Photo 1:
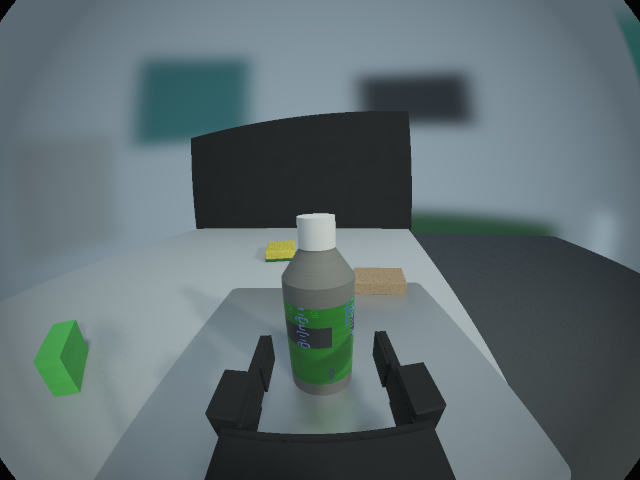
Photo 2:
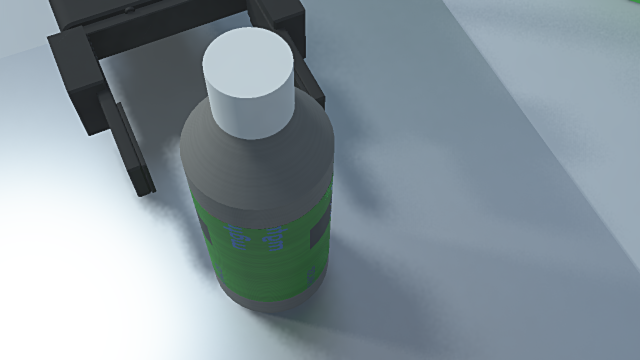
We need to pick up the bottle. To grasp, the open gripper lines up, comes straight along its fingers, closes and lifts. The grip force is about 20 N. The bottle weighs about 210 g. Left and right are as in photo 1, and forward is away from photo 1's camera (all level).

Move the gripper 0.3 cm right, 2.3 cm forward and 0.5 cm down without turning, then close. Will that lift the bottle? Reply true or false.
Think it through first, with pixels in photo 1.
Open fingertips: (282, 335) and (371, 332)
Their height above the table: 5.4 cm
Way in: clear.
The fingers overlap it by 2.1 cm from their tips.
Width at the pads: 5.3 cm
Once gripped, the pads press on it about 15° from head-on.
Weight: about 210 g
Center of mass: (319, 321)
The pads can hold that.
Answer: true

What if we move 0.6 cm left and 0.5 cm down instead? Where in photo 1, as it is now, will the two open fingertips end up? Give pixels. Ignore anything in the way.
(266, 351) and (365, 349)

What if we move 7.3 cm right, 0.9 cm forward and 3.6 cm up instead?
(373, 295) and (461, 286)

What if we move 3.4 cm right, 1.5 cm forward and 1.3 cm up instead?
(318, 322) and (411, 315)

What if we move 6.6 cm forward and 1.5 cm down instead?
(286, 319) and (359, 316)

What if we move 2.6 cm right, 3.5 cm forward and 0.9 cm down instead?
(310, 331) and (393, 326)

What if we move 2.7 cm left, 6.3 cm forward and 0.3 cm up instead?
(257, 304) and (333, 303)

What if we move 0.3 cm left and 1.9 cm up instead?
(265, 326) and (370, 323)

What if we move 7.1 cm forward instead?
(285, 303) and (359, 300)
